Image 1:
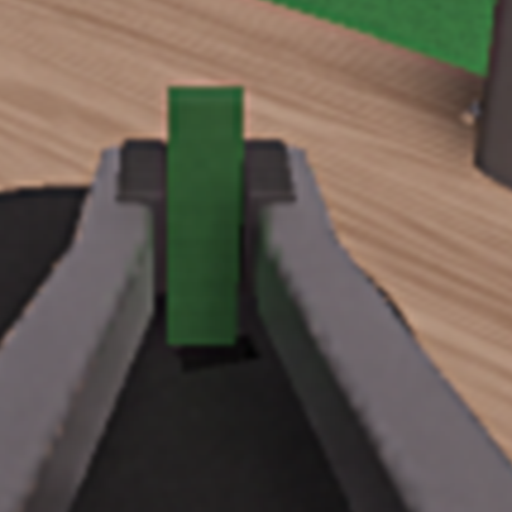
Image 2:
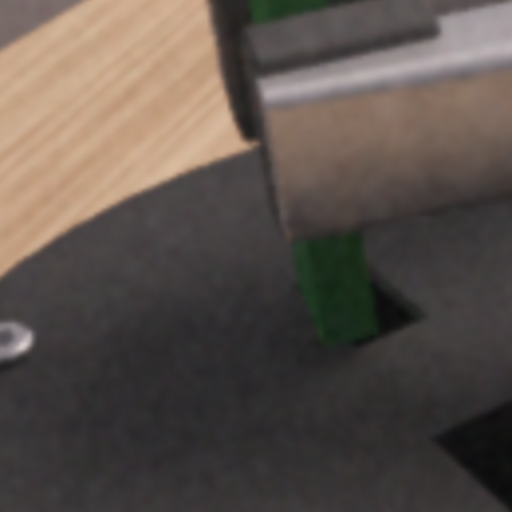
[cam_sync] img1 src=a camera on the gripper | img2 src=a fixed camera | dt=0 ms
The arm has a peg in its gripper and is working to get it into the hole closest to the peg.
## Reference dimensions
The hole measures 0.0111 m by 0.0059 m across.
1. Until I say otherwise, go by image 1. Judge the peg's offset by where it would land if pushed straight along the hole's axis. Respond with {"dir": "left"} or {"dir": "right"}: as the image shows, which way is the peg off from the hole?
{"dir": "left"}
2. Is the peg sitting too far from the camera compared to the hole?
Yes
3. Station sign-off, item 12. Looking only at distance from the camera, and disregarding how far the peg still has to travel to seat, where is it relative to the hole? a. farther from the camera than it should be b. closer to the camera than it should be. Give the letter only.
a
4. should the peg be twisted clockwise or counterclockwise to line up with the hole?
counterclockwise
